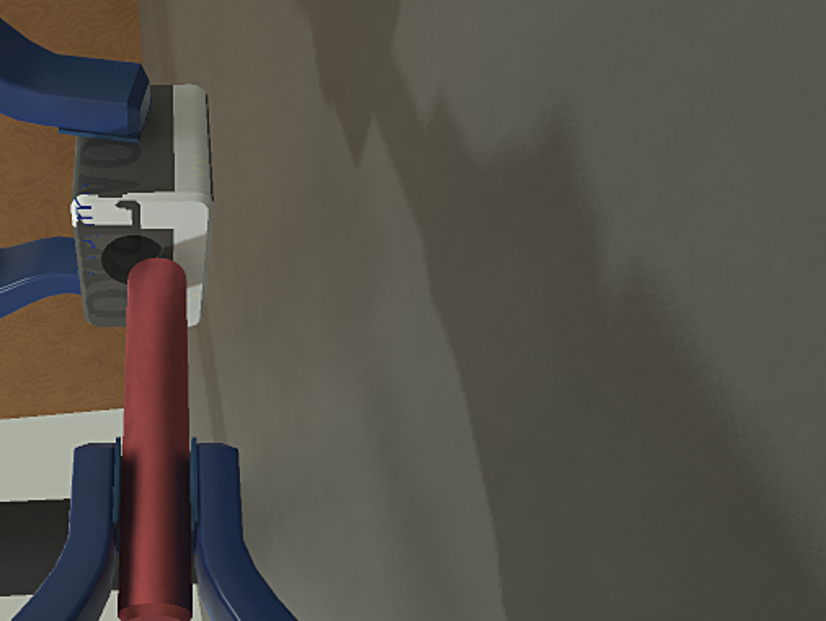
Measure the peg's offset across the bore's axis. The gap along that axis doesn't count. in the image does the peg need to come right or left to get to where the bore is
left

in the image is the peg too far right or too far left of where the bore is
too far right

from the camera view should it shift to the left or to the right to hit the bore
to the left

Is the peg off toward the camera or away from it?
away
